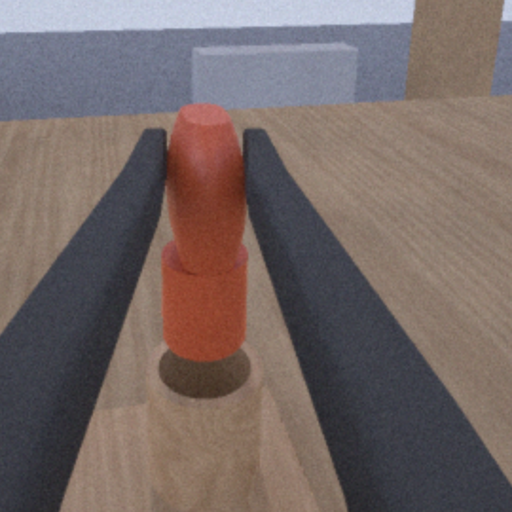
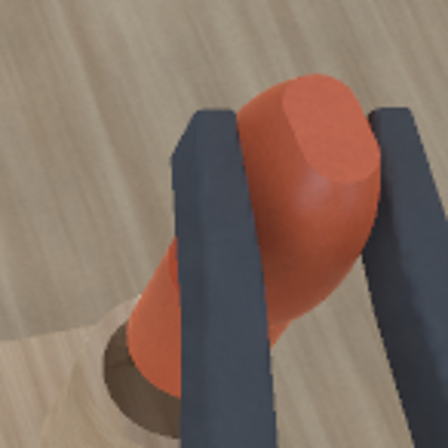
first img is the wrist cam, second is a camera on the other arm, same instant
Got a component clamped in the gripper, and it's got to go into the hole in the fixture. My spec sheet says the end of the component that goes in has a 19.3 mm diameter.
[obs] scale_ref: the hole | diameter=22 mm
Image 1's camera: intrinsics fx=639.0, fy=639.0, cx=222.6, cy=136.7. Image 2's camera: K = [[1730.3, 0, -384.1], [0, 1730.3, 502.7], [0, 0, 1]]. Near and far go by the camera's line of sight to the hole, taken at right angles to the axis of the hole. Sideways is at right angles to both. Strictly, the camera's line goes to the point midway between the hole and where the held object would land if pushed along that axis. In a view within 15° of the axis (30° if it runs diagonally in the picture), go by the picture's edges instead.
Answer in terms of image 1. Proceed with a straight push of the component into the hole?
Yes. It's lined up and straight, so push it straight in.
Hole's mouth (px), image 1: (204,366)
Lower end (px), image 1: (204,335)
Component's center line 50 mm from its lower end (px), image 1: (205,132)
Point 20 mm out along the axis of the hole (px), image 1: (205,292)
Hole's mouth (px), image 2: (175,373)
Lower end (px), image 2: (190,344)
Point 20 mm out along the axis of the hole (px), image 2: (217,308)
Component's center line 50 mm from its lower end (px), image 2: (318,147)
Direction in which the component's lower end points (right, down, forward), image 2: [0.00, 0.39, 0.92]
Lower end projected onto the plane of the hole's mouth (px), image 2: (174,369)
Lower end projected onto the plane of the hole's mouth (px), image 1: (204,364)
